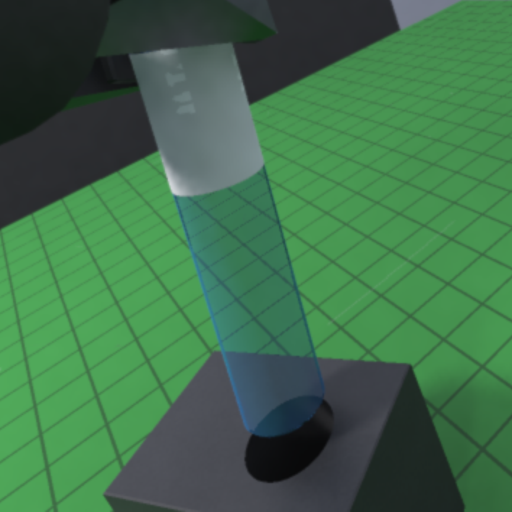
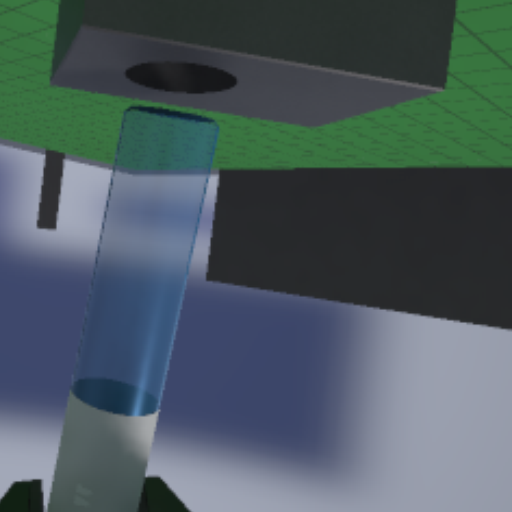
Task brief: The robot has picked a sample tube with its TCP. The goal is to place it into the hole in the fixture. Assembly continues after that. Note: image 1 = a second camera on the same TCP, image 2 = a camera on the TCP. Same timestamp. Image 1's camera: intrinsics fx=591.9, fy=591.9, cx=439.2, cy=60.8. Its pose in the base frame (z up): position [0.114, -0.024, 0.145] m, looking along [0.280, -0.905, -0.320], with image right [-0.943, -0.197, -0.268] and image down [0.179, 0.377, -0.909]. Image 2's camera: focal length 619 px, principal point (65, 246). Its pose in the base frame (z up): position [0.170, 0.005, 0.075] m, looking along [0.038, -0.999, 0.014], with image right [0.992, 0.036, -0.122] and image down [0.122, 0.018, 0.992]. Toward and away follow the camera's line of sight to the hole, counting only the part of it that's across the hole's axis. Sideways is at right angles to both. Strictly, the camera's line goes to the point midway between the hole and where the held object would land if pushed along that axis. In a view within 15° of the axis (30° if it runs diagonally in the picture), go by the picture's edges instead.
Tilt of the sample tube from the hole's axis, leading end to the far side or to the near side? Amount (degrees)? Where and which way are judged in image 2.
near side, 7°
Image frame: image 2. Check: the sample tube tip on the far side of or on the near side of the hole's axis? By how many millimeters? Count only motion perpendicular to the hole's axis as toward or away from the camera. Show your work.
Image 2: leading end at (172, 114), hole at (180, 78)
Image 1: leading end at (285, 406), hole at (289, 436)
Let g be the gap along the axis, d the offset away from image 2's camera, and s the offset to the right in image 2
s ≈ -0.6 mm
In image 2 it looks 5.9 mm out along the axis: 0.96 g + 0.26 d = 5.9
In image 1 it looks 1.7 mm across the axis (right is positive): 0.58 d - 0.82 s = 1.7
Solving: g = 5.6 mm, d = 2.1 mm
Final answer: far side, 2.1 mm
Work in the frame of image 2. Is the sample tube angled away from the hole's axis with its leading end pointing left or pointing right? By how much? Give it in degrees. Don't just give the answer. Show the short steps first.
Leading end at (172, 114)
50 mm back along its center line: (115, 391)
If it were straight, that would be at (135, 406)
The difference has a component of 22.4 px left
At about 5.72 px/mm, that's 22.4 / 5.72 = 3.9 mm
Its tail end leans asin(3.9 / 50) = 4° that way, so its leading end points right
Final answer: right, 4°
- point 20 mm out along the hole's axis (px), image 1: (253, 361)
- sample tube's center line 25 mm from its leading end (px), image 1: (254, 297)
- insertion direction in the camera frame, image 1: [0.27, 0.91, 0.32]
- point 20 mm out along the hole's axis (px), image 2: (165, 198)
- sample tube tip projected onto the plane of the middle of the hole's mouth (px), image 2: (176, 81)
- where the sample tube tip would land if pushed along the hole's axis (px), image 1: (295, 425)
